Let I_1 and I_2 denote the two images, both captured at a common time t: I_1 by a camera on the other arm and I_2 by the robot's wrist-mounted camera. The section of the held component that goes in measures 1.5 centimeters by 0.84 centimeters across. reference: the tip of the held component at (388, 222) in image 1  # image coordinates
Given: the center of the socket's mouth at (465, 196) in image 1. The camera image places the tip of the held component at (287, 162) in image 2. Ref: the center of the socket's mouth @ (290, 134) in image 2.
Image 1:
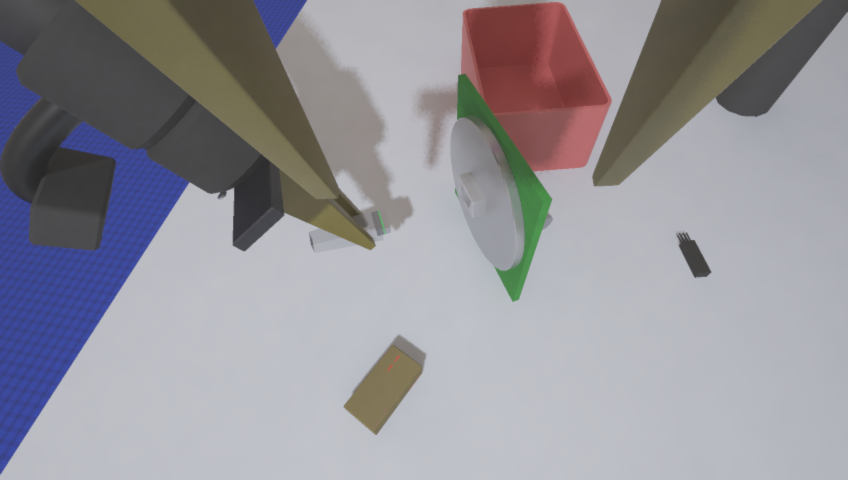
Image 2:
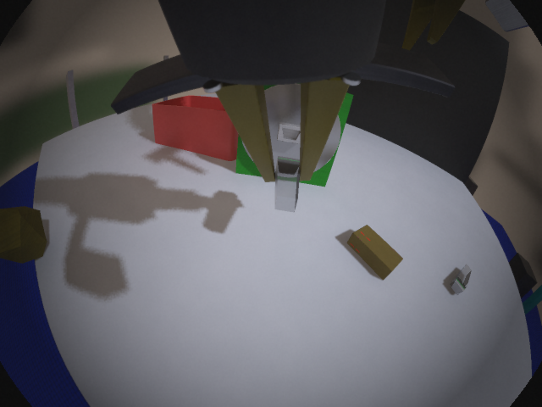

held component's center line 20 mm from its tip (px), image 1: (356, 230)
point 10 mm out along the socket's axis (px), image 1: (450, 201)
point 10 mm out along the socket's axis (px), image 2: (291, 137)
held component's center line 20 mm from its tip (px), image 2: (287, 176)
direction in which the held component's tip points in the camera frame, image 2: [0.09, -0.60, 0.79]
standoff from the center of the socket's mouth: 49.3 mm
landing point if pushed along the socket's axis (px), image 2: (285, 139)
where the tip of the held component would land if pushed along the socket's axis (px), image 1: (462, 198)

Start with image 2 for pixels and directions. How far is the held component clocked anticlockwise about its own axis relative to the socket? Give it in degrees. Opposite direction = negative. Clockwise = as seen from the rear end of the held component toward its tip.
1.3

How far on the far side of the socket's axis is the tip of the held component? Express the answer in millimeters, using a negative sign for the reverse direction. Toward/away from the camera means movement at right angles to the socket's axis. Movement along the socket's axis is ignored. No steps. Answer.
4.6

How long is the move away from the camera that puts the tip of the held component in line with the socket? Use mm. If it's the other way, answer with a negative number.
-4.6

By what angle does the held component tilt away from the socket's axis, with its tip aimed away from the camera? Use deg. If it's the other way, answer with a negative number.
1.0

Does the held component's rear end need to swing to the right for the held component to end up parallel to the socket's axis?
yes

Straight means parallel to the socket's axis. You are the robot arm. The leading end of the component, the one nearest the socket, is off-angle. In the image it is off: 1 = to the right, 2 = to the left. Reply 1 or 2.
1
